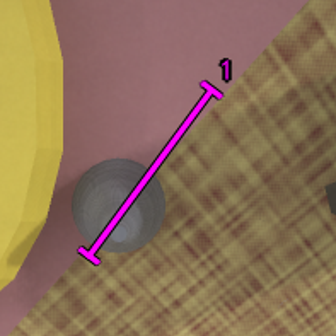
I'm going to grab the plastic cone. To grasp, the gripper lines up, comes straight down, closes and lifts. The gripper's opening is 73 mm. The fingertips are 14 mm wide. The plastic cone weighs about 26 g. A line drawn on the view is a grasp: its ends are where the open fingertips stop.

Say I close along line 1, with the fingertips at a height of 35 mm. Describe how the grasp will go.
It's held firmly, and lifts cleanly.
